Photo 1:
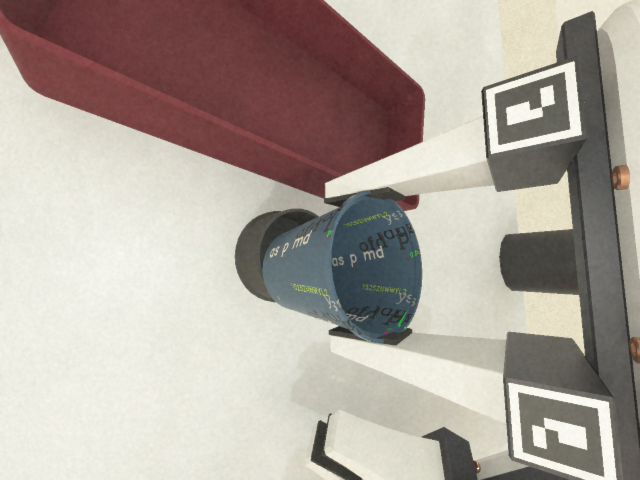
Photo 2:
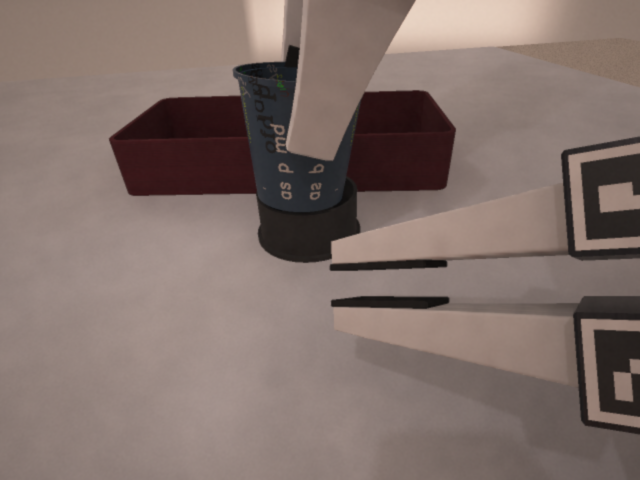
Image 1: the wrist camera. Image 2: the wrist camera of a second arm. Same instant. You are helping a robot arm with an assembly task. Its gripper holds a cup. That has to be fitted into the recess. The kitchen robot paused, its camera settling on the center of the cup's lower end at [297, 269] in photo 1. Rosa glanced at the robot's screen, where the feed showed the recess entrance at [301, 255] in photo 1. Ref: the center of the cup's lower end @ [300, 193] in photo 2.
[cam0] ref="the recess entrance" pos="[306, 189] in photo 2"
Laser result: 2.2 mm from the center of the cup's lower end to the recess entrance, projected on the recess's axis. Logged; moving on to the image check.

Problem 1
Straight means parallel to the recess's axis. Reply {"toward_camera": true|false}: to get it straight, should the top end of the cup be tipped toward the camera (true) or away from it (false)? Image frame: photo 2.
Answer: {"toward_camera": true}
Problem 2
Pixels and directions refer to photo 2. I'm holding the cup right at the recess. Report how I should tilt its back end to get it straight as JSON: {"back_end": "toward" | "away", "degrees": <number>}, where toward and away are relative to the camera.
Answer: {"back_end": "toward", "degrees": 3}
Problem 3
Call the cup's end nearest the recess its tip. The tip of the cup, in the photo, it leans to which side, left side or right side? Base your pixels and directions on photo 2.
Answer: left
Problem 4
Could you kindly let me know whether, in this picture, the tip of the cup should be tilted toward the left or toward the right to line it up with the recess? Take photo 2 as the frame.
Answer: The tip should be tilted toward the right.
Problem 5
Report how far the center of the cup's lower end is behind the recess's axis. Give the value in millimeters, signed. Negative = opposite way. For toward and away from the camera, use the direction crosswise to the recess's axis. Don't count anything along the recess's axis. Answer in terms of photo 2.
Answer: -7
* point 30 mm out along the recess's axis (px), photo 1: [340, 252]
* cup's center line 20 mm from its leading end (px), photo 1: [325, 267]
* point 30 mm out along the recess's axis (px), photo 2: [302, 124]
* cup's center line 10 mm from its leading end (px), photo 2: [300, 171]
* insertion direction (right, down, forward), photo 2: [0.04, 0.81, 0.58]
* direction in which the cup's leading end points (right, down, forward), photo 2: [-0.04, 0.85, 0.53]
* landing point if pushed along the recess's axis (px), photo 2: [300, 197]
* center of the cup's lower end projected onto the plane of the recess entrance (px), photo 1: [295, 269]
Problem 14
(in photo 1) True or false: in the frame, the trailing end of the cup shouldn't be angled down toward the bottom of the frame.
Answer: False
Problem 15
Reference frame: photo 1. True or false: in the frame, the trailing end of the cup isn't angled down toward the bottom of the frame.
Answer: True
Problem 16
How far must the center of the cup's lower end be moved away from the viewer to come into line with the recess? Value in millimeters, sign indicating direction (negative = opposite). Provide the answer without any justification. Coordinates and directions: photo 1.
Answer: +4
